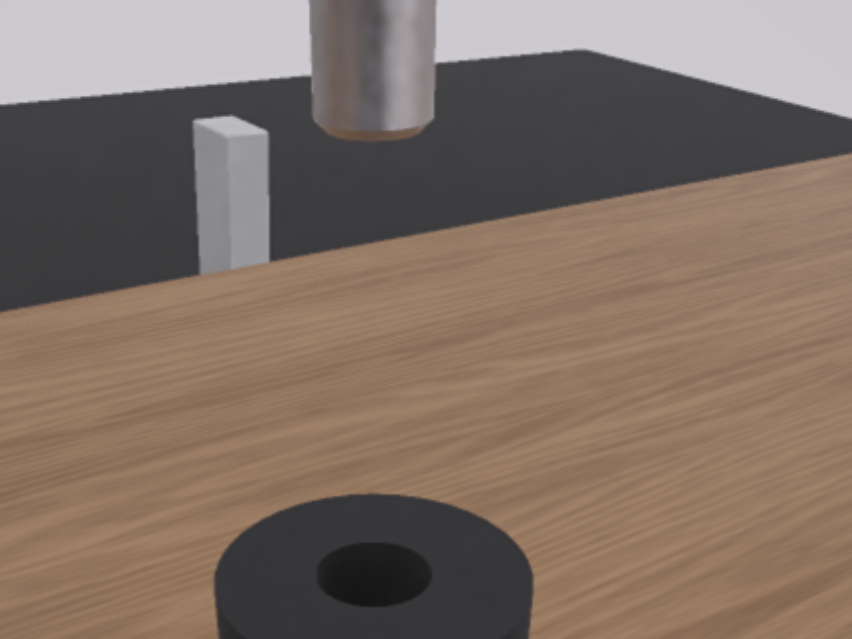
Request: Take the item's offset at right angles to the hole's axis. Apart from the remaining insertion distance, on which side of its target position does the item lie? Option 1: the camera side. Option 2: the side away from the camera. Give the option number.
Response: 2
